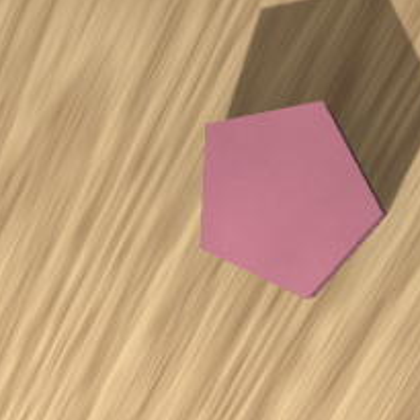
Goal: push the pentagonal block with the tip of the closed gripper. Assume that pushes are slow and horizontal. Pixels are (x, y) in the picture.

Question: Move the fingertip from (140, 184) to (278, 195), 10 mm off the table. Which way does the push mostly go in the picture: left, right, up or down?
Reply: right

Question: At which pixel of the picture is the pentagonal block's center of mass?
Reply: (288, 200)

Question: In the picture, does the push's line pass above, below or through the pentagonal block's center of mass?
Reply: Through it

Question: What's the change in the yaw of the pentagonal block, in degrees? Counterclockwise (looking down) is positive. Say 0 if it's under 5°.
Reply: 0
